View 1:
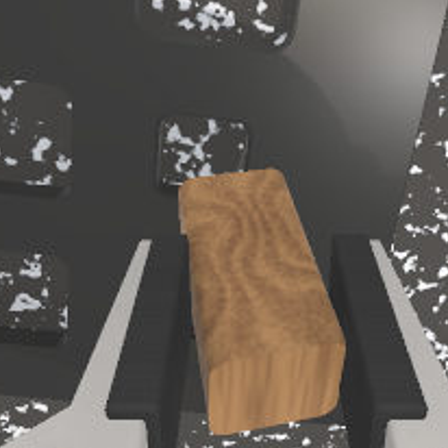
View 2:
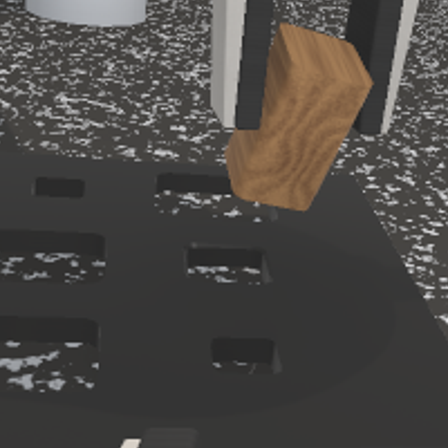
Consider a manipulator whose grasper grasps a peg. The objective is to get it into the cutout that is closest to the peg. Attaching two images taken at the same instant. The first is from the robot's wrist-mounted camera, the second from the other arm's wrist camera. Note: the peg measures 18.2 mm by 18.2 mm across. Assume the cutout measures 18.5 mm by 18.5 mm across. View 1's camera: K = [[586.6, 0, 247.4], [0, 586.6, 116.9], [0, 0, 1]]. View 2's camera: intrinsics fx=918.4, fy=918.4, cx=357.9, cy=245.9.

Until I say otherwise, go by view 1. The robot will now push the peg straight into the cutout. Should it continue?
No. Swing the peg's back end 14 degrees left and 15 degrees towards the camera, pivoting on its tip. Turn it 7 degrees clockwise, as seen from its back end. Shift the peg 0.0068 m left. Then guide it straight in.
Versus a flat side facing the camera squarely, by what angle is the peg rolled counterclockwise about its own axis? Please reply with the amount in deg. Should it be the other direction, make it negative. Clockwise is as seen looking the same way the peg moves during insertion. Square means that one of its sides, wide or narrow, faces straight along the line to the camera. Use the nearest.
-11
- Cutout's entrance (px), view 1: [201, 160]
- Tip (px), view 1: [231, 211]
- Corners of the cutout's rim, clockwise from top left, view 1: [160, 114], [250, 124], [239, 203], [154, 194]
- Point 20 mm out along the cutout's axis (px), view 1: [193, 206]
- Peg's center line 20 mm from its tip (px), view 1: [255, 306]
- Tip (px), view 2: [266, 179]
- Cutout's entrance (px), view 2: [227, 262]
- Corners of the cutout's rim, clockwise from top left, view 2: [185, 243], [262, 247], [272, 282], [189, 279]
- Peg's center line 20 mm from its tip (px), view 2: [300, 107]
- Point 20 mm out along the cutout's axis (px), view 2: [235, 182]
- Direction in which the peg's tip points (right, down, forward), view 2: [-0.42, 0.73, 0.55]
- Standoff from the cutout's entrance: 0.0210 m
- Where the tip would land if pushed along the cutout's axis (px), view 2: [256, 263]
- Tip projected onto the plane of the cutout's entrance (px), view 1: [233, 162]
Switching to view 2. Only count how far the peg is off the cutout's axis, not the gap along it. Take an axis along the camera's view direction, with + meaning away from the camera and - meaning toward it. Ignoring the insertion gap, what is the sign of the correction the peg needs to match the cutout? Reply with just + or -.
-
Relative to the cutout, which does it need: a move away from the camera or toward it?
toward
